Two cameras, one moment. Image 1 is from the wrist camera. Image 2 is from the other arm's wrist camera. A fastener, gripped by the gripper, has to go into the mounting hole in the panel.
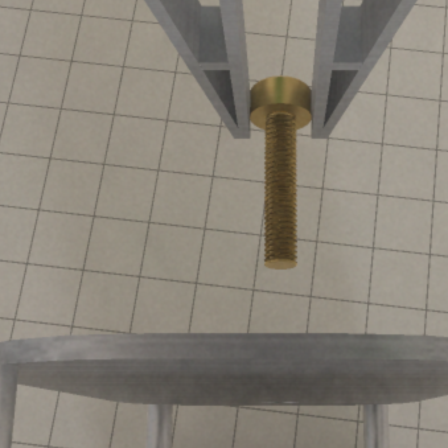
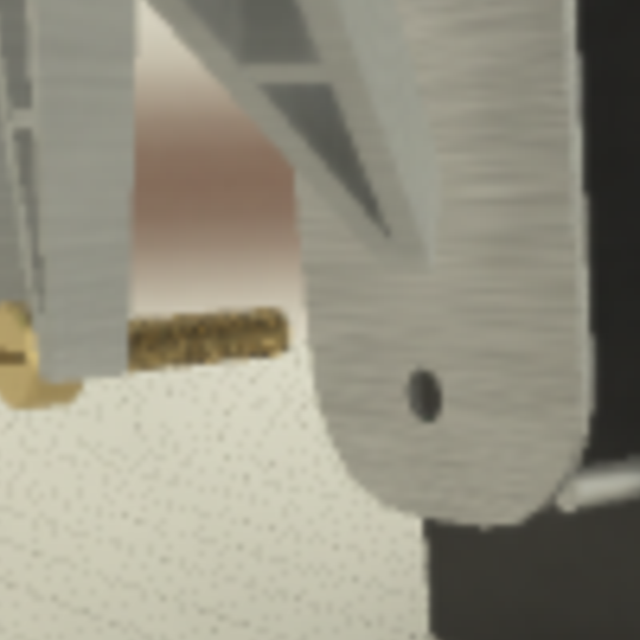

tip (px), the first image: (280, 265)
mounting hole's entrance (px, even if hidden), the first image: (280, 392)
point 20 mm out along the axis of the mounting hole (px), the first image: (280, 284)
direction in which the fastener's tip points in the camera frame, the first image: [0.00, 0.97, -0.24]
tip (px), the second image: (278, 331)
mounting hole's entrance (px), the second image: (424, 395)
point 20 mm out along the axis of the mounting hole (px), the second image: (294, 413)
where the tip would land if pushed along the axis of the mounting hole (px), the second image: (418, 318)
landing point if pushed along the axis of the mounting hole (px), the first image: (280, 388)
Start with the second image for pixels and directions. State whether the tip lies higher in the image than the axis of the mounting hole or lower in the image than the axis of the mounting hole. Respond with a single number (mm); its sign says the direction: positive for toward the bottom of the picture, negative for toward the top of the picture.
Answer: -9.7
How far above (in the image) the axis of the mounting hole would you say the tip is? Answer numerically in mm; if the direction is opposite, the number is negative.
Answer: +9.7
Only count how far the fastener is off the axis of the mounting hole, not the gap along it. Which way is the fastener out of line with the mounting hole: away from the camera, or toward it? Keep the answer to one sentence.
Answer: It is out of line toward the camera.
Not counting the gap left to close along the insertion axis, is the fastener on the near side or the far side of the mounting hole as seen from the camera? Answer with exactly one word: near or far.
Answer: near
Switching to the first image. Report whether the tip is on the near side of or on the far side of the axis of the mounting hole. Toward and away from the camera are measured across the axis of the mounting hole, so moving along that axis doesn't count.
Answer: near side
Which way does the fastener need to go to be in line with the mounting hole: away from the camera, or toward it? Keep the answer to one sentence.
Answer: It needs to go away from the camera.
